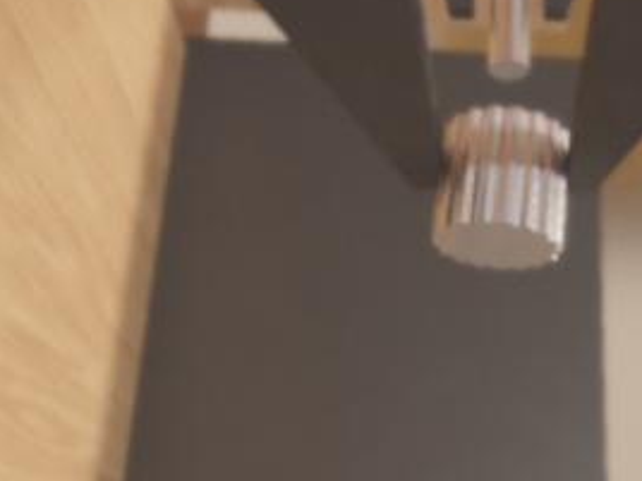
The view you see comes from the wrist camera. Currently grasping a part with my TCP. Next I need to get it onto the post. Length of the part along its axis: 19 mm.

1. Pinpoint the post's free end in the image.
[508, 70]
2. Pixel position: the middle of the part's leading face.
[507, 136]
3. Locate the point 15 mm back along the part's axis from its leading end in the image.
[499, 221]
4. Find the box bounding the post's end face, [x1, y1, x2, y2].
[489, 60, 527, 79]
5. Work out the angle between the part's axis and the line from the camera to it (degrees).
63°
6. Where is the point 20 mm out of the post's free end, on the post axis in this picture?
[507, 177]
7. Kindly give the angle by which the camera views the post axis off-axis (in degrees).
59°
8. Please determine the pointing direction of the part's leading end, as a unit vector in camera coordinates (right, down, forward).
[0.08, -0.89, 0.45]
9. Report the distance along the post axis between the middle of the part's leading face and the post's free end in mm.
12.7 mm
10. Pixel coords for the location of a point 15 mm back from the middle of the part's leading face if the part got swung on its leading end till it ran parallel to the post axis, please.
[506, 221]
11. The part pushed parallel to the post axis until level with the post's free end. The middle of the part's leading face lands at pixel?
[508, 69]
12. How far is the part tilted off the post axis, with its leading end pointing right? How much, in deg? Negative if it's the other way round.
4
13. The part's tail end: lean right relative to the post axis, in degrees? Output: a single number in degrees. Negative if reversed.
-4
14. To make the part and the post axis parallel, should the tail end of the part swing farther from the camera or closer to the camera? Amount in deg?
0°
